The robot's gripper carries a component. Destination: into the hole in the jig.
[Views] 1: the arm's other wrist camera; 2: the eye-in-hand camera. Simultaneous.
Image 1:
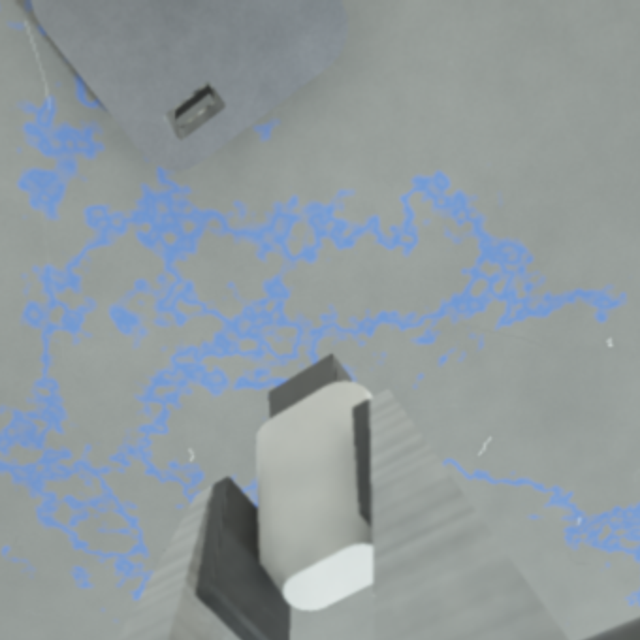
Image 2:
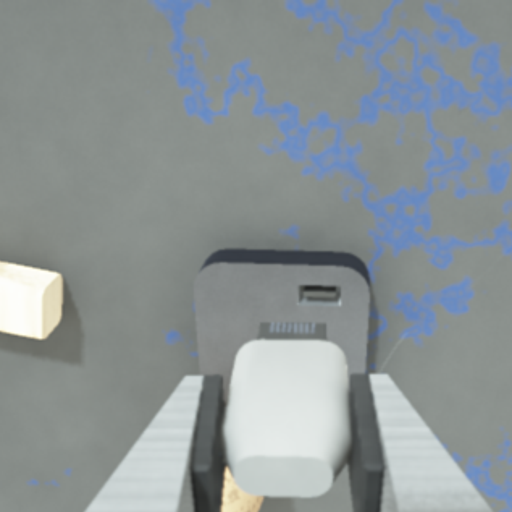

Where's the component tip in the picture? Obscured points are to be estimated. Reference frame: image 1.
(309, 384)
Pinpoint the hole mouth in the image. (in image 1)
(194, 111)
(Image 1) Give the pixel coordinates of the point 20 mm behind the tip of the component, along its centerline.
(321, 474)
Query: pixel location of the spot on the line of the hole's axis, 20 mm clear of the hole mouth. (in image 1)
(195, 139)
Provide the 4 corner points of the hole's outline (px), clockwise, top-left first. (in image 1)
(161, 116), (208, 80), (226, 106), (180, 141)
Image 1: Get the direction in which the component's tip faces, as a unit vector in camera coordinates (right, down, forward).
[-0.07, -0.60, 0.80]
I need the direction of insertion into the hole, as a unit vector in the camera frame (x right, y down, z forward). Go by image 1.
[-0.12, -0.57, 0.81]
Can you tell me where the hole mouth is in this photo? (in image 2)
(319, 295)
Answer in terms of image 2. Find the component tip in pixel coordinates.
(292, 336)
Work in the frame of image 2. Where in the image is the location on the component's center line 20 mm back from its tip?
(288, 400)
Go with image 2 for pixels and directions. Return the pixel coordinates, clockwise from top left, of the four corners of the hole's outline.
(297, 284), (341, 286), (340, 306), (297, 304)
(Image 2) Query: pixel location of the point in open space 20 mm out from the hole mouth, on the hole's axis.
(314, 328)
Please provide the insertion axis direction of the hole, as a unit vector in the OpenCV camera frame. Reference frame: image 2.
[0.11, -0.50, 0.86]
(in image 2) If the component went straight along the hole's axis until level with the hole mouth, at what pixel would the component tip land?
(319, 206)
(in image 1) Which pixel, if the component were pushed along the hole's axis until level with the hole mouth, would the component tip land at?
(267, 207)
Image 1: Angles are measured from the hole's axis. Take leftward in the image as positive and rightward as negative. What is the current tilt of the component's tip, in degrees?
-3°
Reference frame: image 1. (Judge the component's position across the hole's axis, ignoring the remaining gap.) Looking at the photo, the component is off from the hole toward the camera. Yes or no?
No
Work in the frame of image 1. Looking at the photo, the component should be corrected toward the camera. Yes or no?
Yes
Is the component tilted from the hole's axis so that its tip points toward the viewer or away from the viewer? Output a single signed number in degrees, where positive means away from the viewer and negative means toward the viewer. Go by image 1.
-2
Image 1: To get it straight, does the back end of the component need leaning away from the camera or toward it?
Toward the camera
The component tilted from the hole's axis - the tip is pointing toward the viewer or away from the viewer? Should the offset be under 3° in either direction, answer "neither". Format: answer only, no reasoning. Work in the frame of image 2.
neither
